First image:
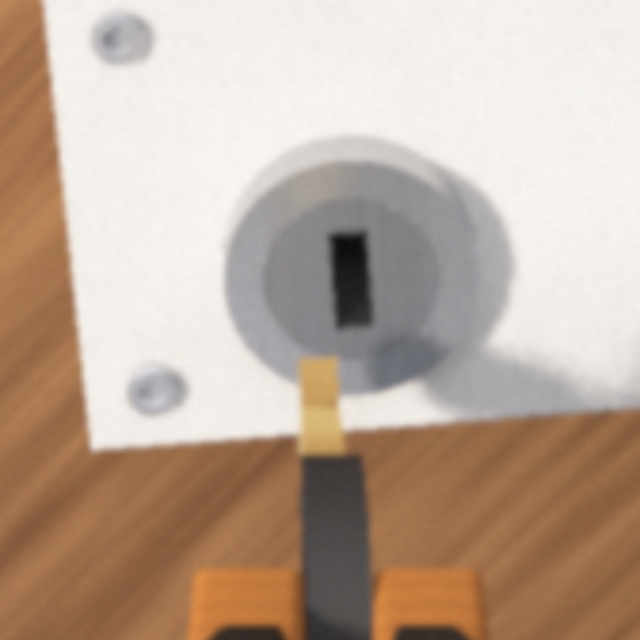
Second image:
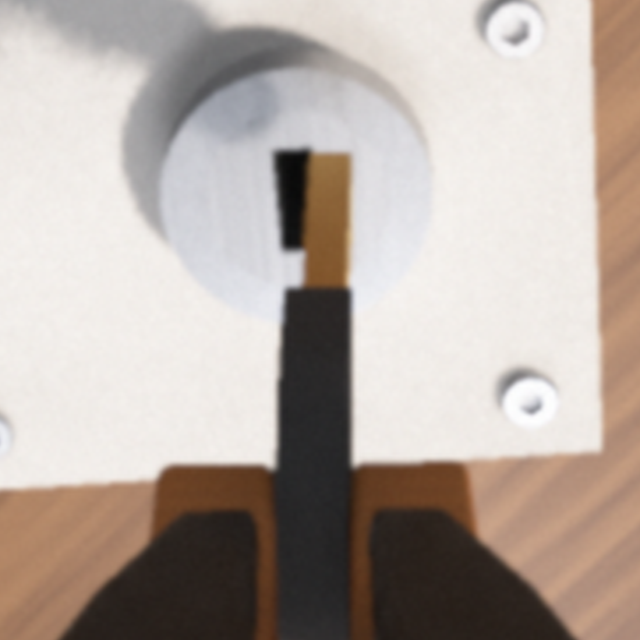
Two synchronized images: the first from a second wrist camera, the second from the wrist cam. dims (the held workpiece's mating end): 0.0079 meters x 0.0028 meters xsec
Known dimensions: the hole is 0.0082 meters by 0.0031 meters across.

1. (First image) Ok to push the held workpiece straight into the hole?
No. Swing the held workpiece's tail end 5 degrees away from the camera, pivoting on its tip. Turn it 4 degrees counterclockwise, as seen from its tail end. Shift the held workpiece 0.3 cm right and 0.4 cm toward the camera. Then guide it straight in.
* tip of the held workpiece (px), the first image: (317, 384)
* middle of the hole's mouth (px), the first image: (351, 279)
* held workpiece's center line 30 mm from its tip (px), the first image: (331, 582)
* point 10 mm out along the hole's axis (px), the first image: (354, 342)
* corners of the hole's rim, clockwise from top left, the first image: (327, 233), (367, 230), (374, 326), (335, 329)
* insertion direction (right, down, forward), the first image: [-0.02, -0.25, 0.97]
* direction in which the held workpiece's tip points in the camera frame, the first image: [-0.04, -0.17, 0.99]
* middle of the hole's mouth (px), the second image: (296, 200)
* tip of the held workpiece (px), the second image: (333, 184)
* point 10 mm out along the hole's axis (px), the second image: (293, 254)
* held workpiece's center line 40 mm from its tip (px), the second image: (315, 512)
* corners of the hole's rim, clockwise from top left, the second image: (270, 149), (312, 146), (321, 250), (280, 253)
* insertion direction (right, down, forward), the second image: [0.03, -0.47, 0.88]
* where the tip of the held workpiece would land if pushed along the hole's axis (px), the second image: (334, 143)
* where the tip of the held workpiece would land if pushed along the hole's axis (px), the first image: (315, 332)
